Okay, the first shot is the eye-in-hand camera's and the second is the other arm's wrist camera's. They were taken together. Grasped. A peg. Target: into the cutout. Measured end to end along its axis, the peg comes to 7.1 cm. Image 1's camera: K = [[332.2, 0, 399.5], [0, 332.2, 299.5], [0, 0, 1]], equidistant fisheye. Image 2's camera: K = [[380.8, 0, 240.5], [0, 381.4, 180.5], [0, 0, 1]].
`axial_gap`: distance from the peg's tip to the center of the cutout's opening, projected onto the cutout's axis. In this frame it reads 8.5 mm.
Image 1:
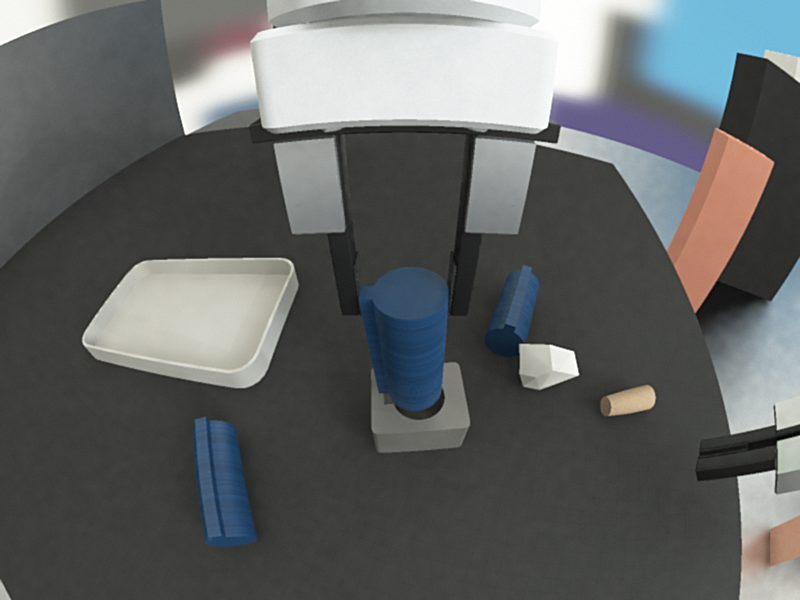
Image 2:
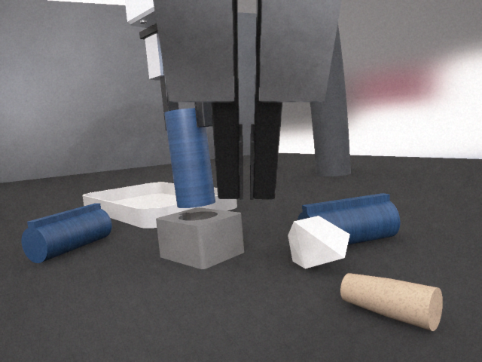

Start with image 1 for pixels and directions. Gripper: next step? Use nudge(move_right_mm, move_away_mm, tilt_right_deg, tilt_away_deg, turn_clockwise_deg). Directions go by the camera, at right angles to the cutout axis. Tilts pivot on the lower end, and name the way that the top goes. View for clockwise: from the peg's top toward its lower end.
nudge(2.4, -1.0, 3, 0, -4)
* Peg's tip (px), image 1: (414,387)
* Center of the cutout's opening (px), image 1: (418,396)
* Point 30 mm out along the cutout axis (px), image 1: (420,366)
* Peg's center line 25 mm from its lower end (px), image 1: (413,361)
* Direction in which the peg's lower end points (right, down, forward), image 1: [0.06, 0.71, 0.70]
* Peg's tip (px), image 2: (196,204)
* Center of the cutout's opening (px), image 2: (198,215)
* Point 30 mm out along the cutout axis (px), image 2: (194,177)
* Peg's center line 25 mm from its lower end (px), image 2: (192,172)
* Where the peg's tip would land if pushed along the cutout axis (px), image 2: (197,215)
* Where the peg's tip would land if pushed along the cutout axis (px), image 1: (414,394)
